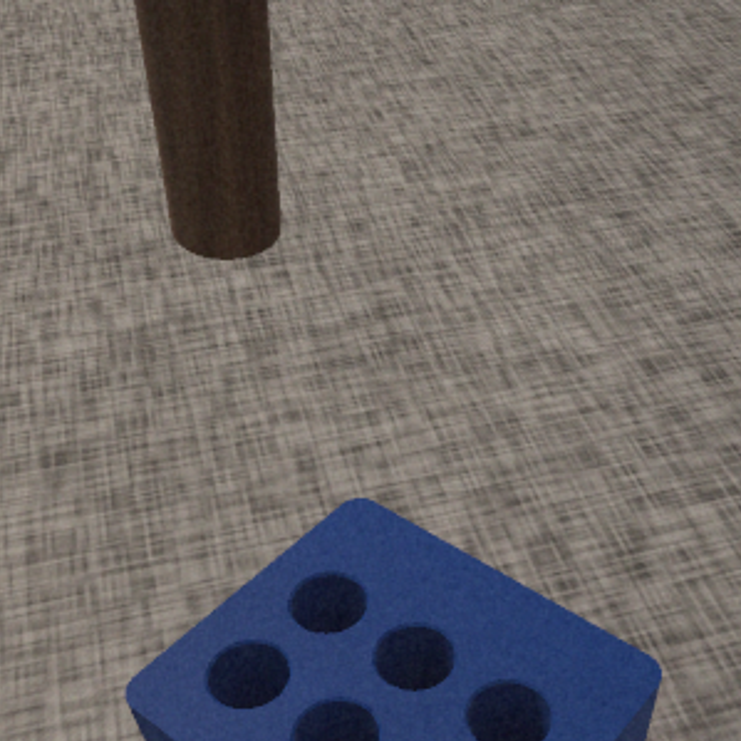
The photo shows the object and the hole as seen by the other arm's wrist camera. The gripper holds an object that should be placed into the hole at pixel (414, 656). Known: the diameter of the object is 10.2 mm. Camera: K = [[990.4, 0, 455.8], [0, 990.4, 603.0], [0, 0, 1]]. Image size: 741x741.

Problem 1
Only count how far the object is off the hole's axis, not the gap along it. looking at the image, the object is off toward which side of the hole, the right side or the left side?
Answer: the left side
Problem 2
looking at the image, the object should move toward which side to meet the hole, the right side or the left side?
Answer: the right side
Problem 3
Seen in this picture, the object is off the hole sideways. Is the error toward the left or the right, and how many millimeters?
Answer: Toward the left, 15 mm
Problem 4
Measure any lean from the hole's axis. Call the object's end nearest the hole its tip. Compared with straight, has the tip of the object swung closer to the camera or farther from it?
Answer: farther
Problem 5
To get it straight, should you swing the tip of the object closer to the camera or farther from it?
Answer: closer
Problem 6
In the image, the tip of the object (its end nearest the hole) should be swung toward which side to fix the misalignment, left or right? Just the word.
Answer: right
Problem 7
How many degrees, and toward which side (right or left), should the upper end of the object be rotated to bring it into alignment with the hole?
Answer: 5° to the left
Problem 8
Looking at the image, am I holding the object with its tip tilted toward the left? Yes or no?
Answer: Yes
